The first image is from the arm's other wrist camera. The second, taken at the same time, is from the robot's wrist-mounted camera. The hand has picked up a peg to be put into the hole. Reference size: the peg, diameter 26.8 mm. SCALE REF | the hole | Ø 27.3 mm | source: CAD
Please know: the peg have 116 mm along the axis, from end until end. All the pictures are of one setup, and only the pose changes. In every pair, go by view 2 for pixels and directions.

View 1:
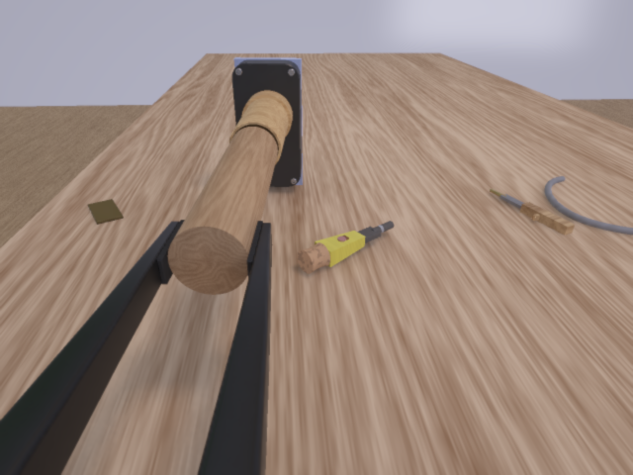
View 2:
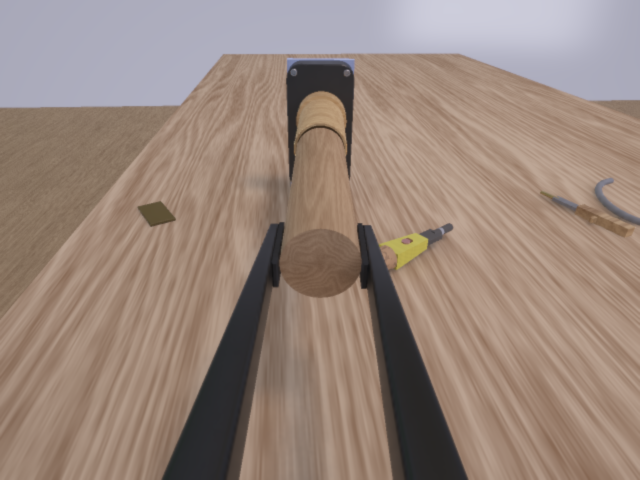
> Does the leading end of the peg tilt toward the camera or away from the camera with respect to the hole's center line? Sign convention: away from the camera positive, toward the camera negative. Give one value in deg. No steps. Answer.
1
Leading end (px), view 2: [320, 151]
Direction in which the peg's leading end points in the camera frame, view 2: [0.00, -0.49, 0.87]

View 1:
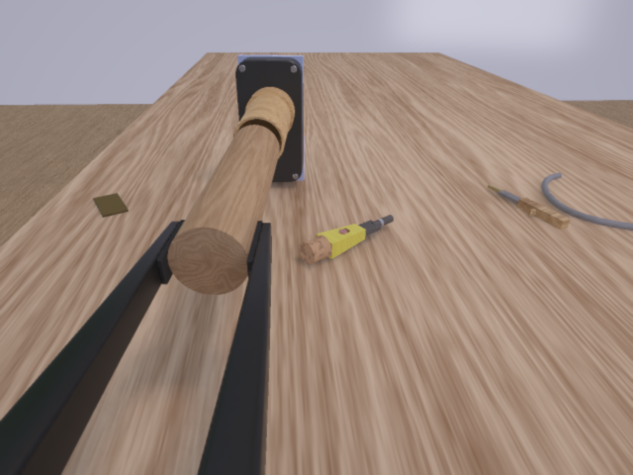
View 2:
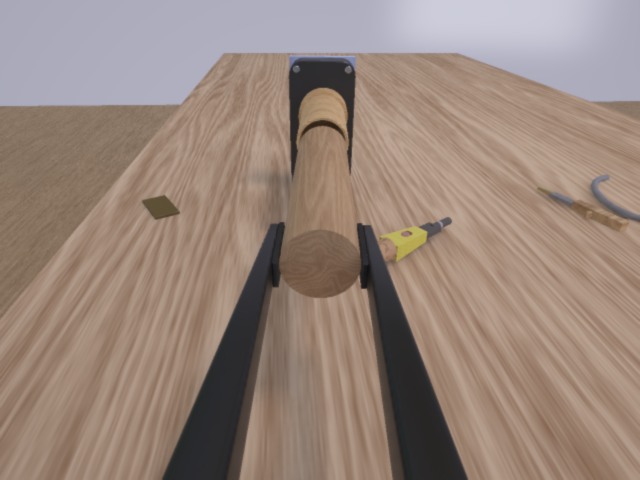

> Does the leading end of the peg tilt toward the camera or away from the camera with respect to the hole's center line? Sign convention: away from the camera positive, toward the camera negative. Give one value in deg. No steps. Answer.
0
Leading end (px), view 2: [322, 150]
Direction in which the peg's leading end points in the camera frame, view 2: [0.01, -0.50, 0.86]

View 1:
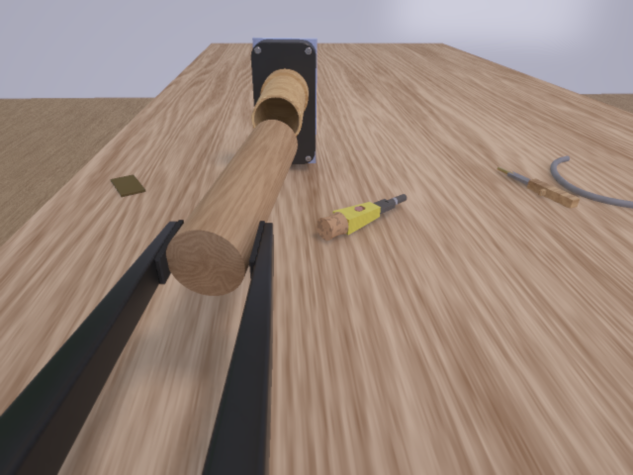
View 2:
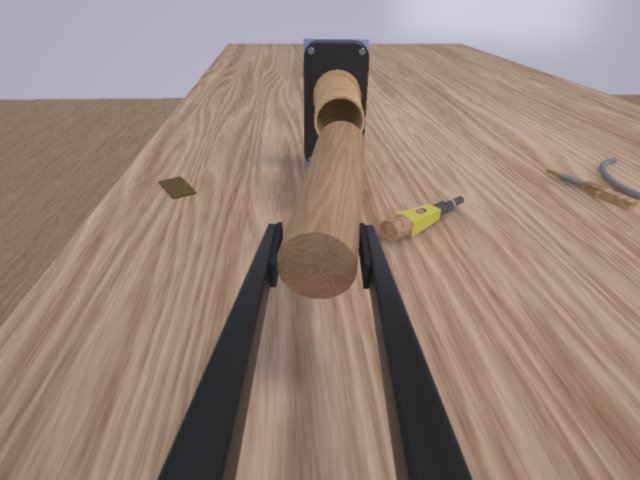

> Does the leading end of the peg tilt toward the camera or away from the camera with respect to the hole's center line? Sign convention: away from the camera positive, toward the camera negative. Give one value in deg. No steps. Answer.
-1
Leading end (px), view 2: [341, 144]
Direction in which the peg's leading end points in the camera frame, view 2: [0.11, -0.53, 0.84]

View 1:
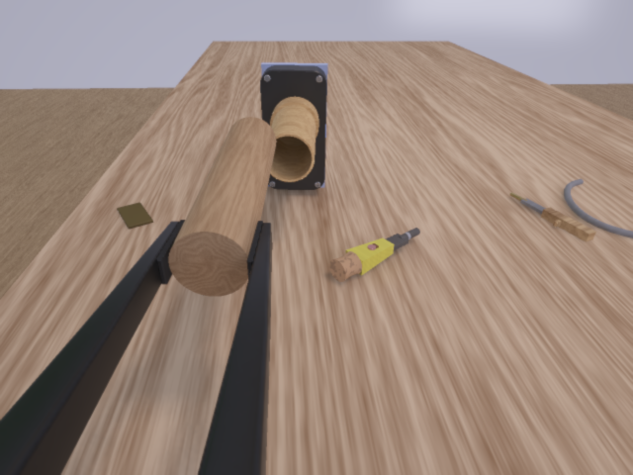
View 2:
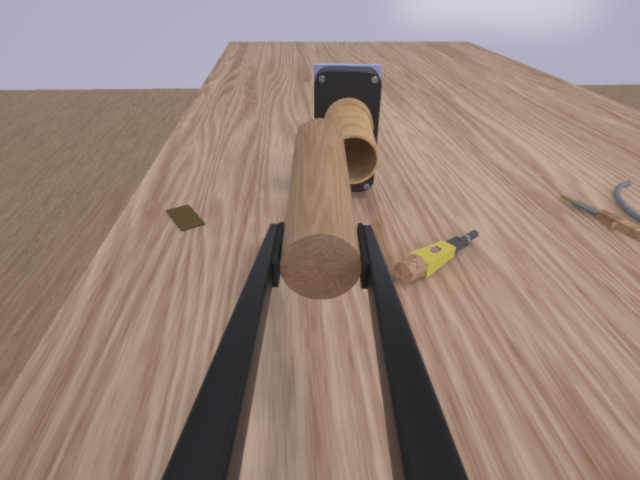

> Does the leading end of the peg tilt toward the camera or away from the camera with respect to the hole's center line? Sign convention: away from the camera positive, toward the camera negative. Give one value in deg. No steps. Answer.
-1
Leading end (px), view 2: [319, 142]
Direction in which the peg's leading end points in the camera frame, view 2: [-0.01, -0.55, 0.84]

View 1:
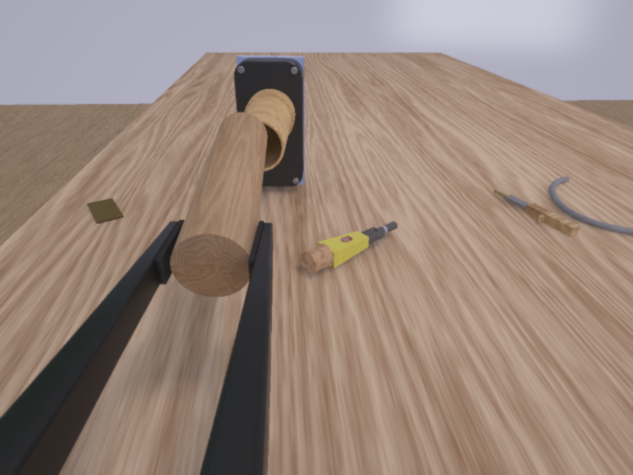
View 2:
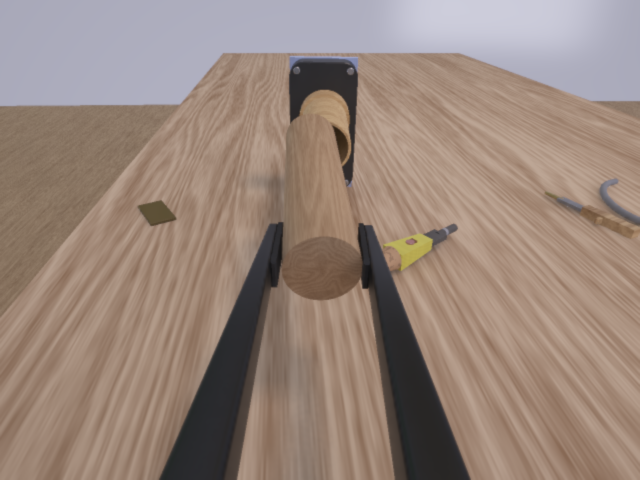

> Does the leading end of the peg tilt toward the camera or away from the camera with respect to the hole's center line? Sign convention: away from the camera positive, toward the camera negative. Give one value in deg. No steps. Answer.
-4
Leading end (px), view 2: [310, 137]
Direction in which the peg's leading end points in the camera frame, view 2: [-0.05, -0.57, 0.82]
